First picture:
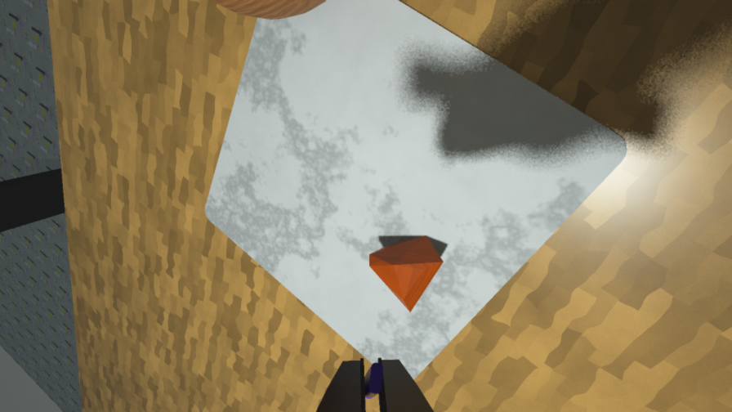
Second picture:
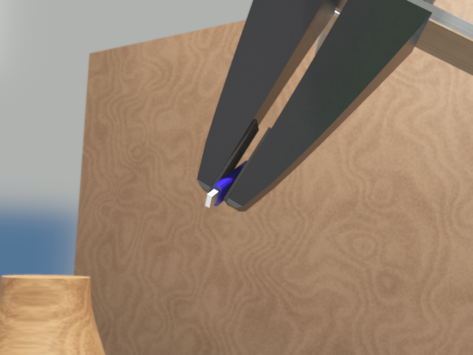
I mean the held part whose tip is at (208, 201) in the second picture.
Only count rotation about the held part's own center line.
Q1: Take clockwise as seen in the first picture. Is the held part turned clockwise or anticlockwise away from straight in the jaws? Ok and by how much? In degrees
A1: 7.9° clockwise
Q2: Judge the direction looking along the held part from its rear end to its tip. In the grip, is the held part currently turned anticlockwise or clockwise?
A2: clockwise
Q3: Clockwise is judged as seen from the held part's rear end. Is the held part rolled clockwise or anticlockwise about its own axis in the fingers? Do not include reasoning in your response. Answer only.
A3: clockwise
